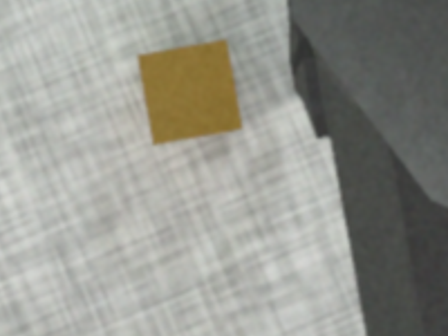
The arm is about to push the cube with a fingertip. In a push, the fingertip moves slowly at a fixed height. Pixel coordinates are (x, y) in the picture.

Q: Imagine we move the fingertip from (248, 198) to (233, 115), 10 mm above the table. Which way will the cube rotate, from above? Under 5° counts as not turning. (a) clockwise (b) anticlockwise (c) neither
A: b
